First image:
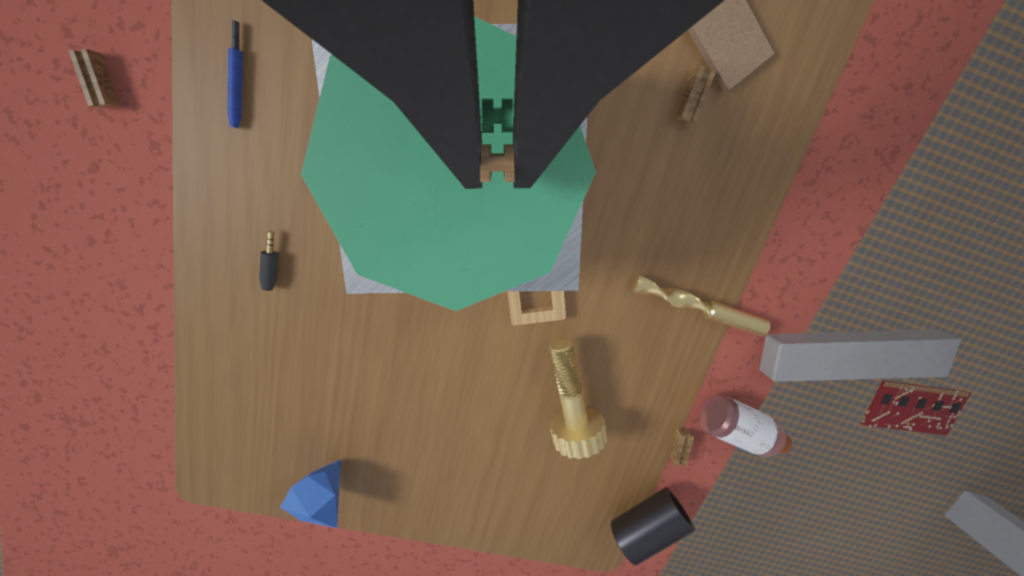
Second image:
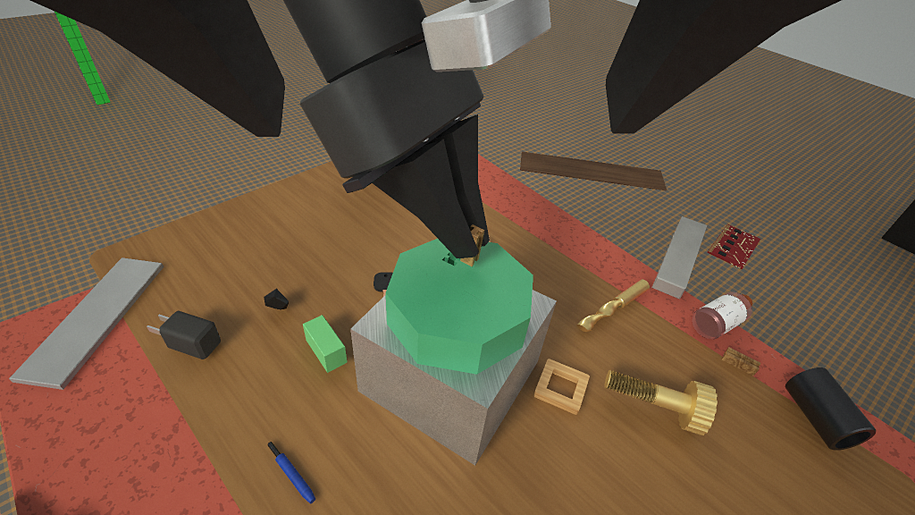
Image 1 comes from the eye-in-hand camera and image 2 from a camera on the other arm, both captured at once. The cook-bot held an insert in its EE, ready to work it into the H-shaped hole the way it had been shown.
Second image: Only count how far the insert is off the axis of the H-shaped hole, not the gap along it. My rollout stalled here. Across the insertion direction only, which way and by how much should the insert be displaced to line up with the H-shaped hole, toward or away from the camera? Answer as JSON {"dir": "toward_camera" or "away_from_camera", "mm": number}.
{"dir": "away_from_camera", "mm": 7}
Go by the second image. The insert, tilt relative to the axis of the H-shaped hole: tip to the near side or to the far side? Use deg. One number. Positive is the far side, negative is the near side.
1
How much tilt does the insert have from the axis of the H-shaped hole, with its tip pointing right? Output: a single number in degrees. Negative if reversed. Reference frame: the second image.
-3
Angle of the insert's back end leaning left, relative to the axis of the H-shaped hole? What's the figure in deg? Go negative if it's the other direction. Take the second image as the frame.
-3
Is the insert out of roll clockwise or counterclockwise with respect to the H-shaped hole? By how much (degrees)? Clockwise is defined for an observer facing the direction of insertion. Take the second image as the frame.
0 degrees
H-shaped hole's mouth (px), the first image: (497, 115)
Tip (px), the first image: (497, 159)
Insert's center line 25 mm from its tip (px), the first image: (497, 163)
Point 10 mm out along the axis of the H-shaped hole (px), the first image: (497, 112)
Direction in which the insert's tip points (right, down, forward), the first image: [-0.02, -0.35, 0.93]
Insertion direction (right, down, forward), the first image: [-0.02, -0.31, 0.95]
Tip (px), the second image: (469, 260)
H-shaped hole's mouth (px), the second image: (452, 258)
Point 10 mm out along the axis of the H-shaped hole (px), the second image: (453, 248)
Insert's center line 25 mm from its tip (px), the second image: (474, 233)
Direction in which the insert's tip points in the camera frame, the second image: [-0.11, 0.71, 0.69]
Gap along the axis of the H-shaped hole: 6 mm
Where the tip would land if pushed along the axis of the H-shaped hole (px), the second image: (468, 266)
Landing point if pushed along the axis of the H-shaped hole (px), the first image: (497, 159)
